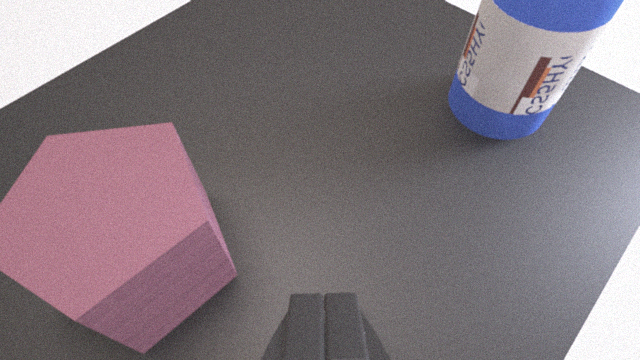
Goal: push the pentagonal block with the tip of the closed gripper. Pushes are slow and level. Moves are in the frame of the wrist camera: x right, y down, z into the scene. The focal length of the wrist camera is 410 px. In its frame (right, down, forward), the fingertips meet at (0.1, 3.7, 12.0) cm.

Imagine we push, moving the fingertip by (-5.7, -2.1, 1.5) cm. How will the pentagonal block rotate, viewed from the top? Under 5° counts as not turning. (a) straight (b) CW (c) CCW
c
